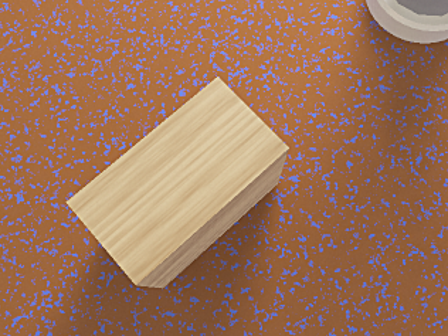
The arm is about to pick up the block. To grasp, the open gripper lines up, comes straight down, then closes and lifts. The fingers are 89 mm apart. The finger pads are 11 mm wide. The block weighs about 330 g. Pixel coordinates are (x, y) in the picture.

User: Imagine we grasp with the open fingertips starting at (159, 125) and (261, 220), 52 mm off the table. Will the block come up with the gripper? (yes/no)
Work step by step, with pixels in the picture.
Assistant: Way in: clear.
The fingers overlap it by 31 mm from their tips.
Width at the pads: 60 mm
Once gripped, the pads press on it head-on.
Weight: about 330 g
Center of mass: (188, 191), 17 mm horizontally from the middle of where it's gripped
The pads can hold that.
Answer: yes
